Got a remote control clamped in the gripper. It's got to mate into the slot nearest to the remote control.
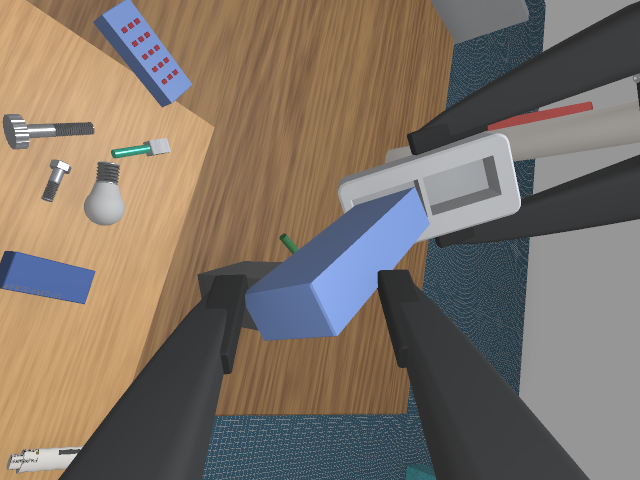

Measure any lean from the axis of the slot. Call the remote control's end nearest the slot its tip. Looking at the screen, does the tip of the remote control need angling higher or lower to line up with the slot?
Lower
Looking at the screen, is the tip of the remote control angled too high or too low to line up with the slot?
Too high
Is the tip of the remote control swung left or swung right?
It's swung right.
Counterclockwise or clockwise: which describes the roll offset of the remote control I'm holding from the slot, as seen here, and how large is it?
Counterclockwise, 7°.
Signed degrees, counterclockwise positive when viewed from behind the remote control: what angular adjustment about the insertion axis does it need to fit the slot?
-7
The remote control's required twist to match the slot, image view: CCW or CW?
CW
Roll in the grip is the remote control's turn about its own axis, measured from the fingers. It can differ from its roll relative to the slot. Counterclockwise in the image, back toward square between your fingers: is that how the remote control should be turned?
No
